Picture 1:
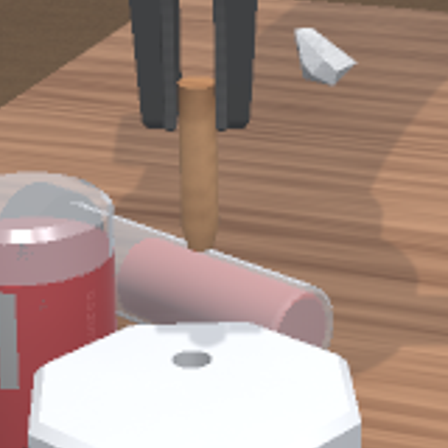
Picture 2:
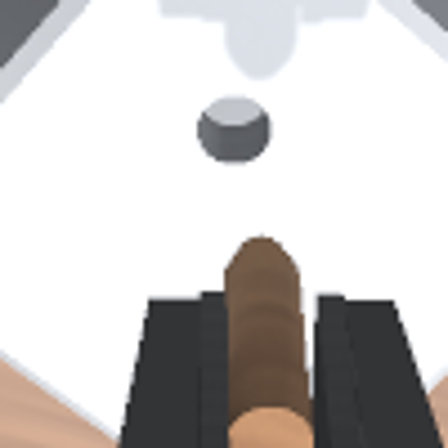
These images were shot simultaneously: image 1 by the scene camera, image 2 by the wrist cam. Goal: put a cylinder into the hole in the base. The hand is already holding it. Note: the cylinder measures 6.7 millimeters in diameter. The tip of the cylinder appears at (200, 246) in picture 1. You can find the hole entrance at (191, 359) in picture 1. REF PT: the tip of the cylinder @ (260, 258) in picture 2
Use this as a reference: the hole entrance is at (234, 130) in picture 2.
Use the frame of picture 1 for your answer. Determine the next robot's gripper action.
Move the cylinder 2.0 mm to the left and 2.3 mm away from the viewer. Then slide it straight in.
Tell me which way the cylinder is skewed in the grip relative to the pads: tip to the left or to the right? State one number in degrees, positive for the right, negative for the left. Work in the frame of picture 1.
0
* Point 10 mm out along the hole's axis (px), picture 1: (190, 307)
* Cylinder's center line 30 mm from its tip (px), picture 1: (197, 82)
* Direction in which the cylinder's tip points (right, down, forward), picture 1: [0.02, 0.98, 0.22]
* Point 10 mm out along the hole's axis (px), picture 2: (235, 174)
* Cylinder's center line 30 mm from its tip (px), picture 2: (269, 444)
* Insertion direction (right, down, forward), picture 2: [-0.01, -0.54, 0.84]
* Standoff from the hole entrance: 22.3 mm
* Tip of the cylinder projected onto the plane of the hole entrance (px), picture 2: (255, 151)
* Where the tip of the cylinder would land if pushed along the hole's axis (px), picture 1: (203, 365)
